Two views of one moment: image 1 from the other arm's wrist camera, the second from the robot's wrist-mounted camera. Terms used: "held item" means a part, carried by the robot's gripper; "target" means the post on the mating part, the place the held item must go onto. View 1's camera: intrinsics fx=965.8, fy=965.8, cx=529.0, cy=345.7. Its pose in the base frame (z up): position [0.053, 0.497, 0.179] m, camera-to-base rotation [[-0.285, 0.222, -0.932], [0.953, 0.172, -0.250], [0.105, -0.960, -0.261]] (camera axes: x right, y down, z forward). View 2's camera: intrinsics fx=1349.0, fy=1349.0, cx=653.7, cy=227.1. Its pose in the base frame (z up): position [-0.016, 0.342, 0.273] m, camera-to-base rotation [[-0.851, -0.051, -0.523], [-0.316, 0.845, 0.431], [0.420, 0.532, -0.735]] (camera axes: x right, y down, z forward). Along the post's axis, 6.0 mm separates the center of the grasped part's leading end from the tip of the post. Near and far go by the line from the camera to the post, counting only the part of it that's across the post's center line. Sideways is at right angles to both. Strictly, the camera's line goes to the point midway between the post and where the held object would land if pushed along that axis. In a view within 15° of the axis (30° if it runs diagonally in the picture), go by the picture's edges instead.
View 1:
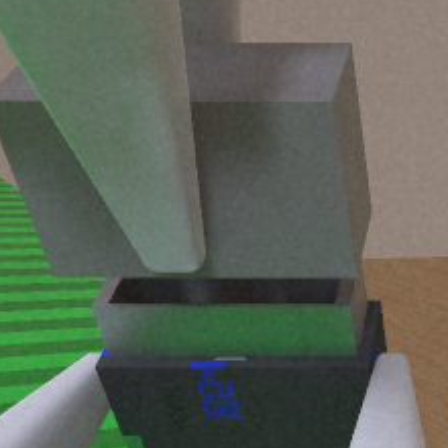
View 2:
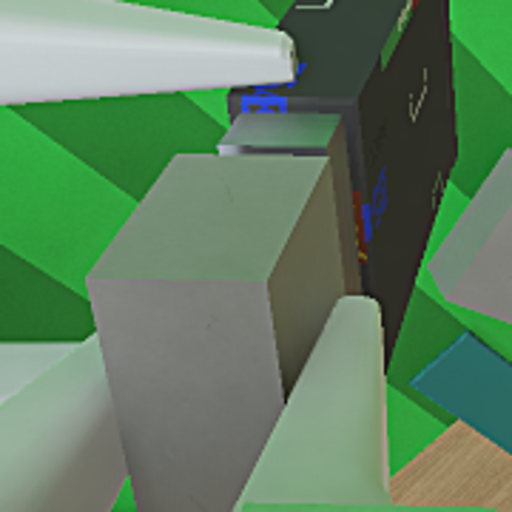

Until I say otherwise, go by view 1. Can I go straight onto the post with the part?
Yes. It's lined up and straight, so push it straight on.
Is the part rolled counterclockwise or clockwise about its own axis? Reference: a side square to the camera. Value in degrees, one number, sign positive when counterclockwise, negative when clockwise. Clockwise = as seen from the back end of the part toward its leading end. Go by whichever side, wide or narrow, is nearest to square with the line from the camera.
-21.1
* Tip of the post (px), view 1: (230, 280)
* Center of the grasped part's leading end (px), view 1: (220, 244)
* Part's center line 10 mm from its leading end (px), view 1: (204, 178)
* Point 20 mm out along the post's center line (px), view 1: (197, 149)
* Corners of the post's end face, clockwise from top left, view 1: (118, 256), (361, 256), (349, 306), (90, 306)
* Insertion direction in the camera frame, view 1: [0.00, 0.76, 0.66]
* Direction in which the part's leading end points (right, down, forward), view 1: [0.00, 0.76, 0.66]
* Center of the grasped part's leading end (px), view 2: (276, 313)
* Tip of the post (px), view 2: (290, 284)
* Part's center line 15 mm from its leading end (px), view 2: (237, 397)
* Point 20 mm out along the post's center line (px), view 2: (240, 391)
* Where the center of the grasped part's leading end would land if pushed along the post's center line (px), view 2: (290, 284)
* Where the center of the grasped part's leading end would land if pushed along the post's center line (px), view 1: (230, 280)
